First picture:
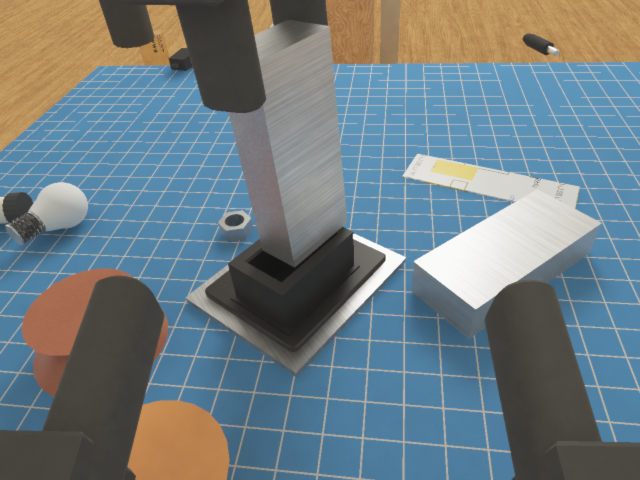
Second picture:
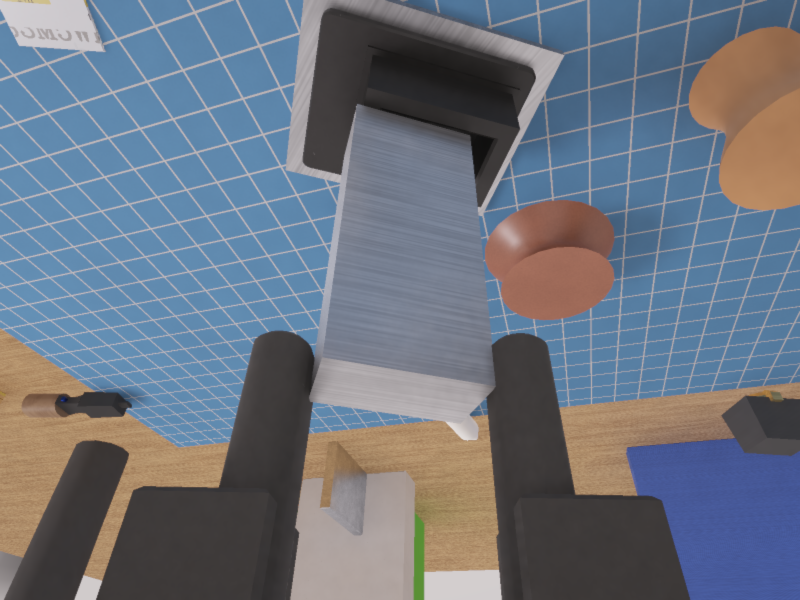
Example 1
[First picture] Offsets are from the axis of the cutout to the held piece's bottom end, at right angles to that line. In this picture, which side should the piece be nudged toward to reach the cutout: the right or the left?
It should be nudged toward the left.

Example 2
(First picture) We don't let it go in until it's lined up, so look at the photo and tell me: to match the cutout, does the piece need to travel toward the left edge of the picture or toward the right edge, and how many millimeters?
Toward the left edge, 7 mm

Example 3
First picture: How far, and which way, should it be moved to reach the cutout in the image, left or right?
7 mm left

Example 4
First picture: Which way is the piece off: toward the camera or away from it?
Away from the camera, 5 mm.

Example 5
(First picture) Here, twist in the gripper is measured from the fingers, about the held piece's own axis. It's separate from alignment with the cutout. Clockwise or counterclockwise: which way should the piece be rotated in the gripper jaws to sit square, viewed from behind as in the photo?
Counterclockwise

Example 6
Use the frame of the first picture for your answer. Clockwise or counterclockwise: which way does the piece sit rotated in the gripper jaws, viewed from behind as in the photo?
Clockwise

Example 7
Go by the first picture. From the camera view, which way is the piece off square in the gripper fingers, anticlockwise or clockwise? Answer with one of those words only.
clockwise

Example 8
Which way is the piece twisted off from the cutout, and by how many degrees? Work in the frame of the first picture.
Clockwise, 2°

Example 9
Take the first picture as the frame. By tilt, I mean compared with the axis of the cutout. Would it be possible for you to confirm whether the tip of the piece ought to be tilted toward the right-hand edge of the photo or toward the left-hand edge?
It ought to be tilted toward the left-hand edge.

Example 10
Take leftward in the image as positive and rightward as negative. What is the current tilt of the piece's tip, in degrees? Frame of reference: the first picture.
-3°
